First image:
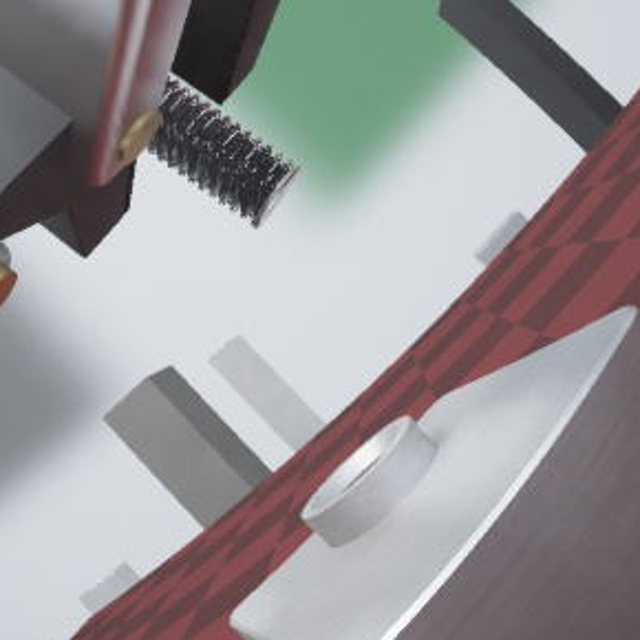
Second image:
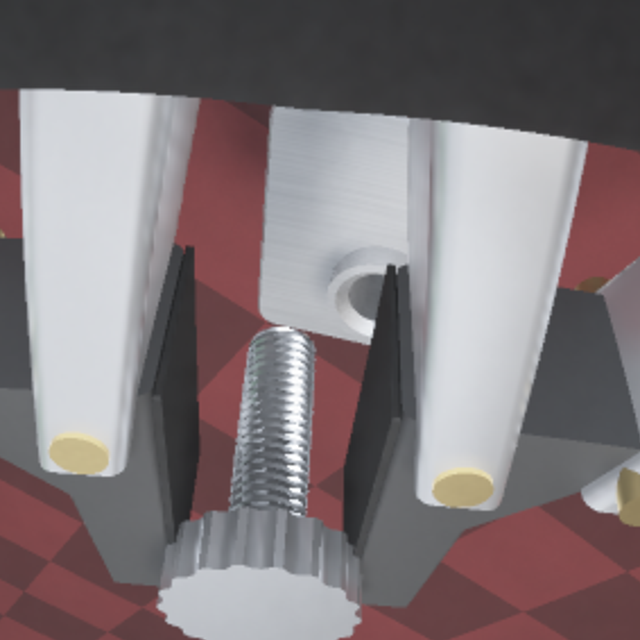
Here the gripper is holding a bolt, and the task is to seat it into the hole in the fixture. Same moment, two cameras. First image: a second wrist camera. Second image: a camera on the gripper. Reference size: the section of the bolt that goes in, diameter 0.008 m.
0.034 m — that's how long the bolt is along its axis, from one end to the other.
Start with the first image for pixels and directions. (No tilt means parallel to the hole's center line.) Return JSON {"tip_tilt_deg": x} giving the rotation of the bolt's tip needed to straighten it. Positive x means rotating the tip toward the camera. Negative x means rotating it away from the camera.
{"tip_tilt_deg": 3}
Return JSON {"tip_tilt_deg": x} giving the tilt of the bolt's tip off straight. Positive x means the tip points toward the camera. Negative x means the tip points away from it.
{"tip_tilt_deg": -3}
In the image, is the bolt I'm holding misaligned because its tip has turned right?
Yes
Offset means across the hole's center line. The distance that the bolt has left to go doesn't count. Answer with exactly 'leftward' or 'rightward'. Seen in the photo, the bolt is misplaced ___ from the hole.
rightward
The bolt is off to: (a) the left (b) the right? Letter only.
b
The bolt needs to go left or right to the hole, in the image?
Left
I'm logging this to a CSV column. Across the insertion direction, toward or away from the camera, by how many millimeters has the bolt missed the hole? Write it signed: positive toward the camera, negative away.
8.8
